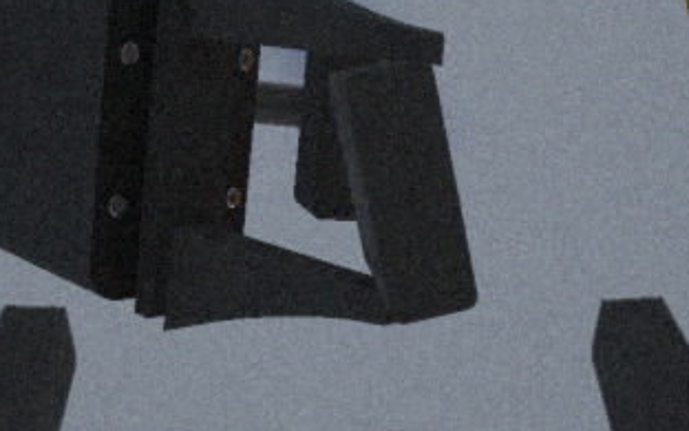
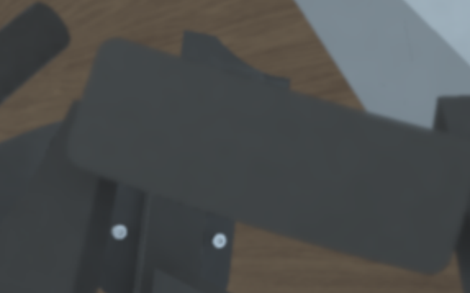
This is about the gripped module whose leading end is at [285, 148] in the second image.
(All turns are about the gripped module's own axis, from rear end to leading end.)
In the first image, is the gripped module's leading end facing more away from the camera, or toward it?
toward
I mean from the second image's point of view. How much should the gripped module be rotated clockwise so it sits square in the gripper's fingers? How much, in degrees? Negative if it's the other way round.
-17
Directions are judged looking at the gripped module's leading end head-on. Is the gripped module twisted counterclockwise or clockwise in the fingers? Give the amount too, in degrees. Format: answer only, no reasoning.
17 degrees counterclockwise
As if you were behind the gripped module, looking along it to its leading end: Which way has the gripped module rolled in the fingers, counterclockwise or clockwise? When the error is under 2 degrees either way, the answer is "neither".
clockwise
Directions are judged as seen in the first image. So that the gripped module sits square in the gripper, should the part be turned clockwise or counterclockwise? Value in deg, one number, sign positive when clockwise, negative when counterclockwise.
17
